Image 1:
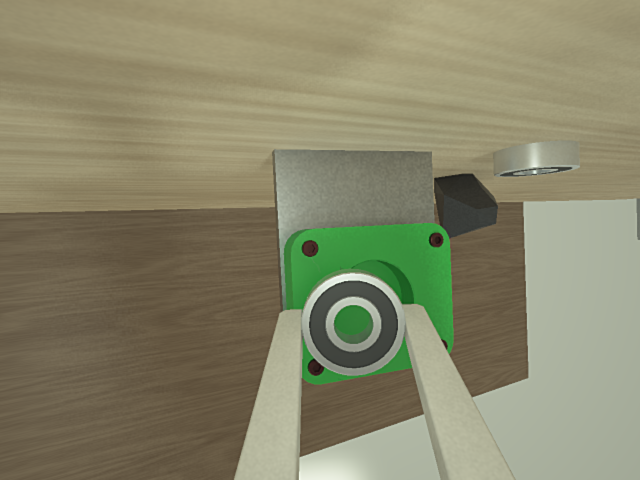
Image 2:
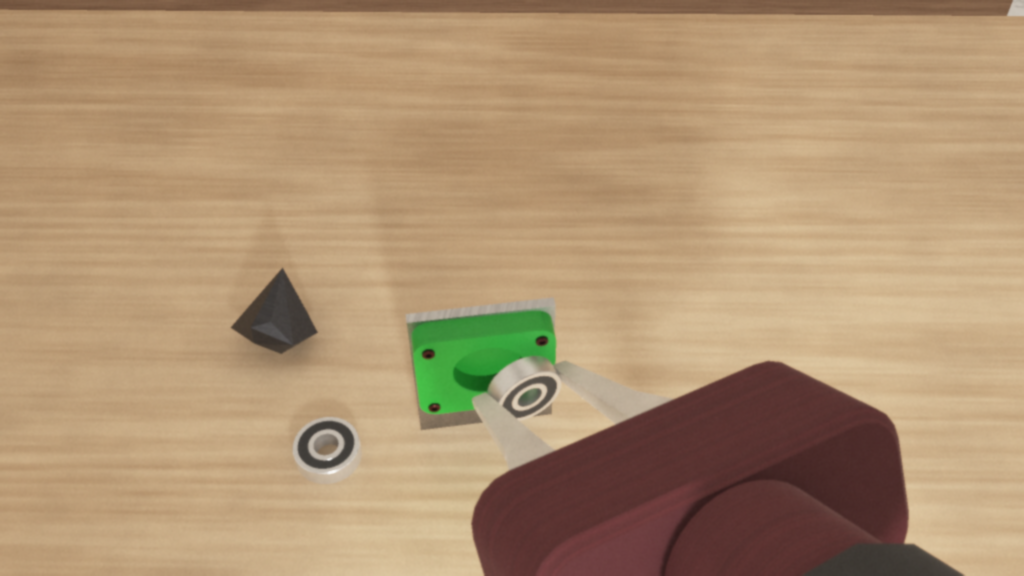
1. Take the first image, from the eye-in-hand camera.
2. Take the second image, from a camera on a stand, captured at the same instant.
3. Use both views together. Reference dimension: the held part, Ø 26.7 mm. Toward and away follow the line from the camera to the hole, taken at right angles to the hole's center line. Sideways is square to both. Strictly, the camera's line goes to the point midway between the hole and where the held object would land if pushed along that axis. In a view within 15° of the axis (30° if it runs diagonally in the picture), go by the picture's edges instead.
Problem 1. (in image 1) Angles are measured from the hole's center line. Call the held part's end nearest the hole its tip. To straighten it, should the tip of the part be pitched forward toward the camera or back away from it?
The tip should be pitched forward toward the camera.
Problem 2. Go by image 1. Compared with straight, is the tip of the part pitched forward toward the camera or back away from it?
The tip is pitched back away from the camera.
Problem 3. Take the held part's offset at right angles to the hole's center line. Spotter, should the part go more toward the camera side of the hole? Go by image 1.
No
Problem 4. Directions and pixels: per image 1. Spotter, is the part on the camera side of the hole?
Yes
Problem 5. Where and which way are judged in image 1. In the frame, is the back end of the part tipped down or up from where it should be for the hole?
down
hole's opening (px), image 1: (375, 305)
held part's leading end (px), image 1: (351, 316)
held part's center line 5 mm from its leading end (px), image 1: (352, 321)
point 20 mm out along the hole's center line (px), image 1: (410, 320)
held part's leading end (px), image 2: (519, 381)
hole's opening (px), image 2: (489, 371)
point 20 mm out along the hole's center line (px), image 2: (496, 415)
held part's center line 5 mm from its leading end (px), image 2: (525, 391)
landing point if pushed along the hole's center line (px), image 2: (517, 366)
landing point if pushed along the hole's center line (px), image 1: (342, 311)
